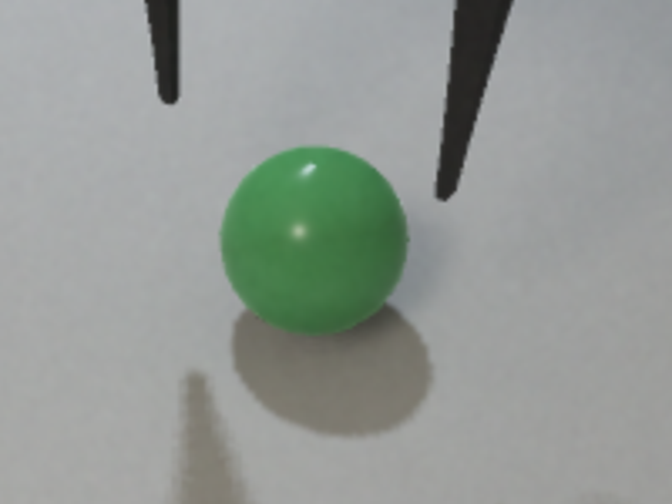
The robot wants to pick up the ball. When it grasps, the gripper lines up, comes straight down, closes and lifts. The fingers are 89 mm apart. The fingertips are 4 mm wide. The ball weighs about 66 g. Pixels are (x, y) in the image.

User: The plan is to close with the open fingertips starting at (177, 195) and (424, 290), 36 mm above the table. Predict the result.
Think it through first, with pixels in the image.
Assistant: Way in: clear.
The fingers overlap it by 22 mm from their tips.
Width at the pads: 53 mm
Once gripped, the pads press on it about 20° from head-on.
Weight: about 66 g
Center of mass: (313, 241), 11 mm horizontally from the middle of where it's gripped
The pads can hold that.
Answer: It's held firmly, and lifts cleanly.
